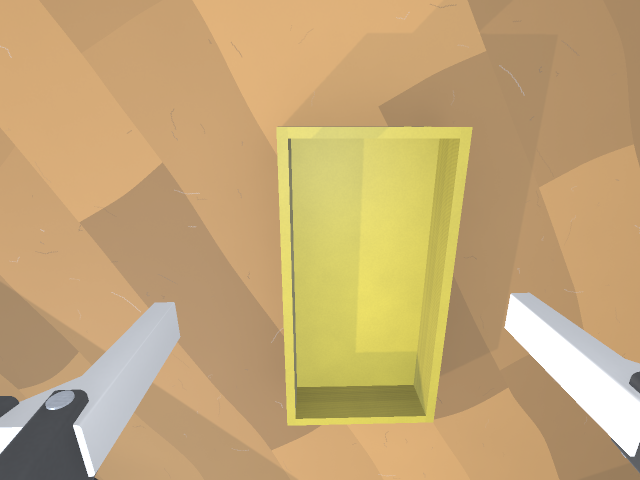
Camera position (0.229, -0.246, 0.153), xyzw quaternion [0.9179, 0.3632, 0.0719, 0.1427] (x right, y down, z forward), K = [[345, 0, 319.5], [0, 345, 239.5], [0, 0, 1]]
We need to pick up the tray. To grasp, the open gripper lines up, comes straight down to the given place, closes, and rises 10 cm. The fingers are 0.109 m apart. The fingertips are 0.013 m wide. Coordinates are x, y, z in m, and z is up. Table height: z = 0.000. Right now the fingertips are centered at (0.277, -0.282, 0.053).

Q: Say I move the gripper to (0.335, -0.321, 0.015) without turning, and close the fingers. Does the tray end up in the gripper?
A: Yes

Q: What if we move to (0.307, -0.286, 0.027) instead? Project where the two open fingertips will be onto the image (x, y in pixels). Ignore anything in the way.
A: (253, 335) and (509, 327)

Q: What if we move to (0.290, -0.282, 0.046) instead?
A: (214, 331) and (518, 322)

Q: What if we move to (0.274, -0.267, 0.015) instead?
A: (226, 242) and (483, 237)

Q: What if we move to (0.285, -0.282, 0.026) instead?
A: (217, 295) and (482, 288)

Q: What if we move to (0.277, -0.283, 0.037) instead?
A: (191, 298) and (481, 291)
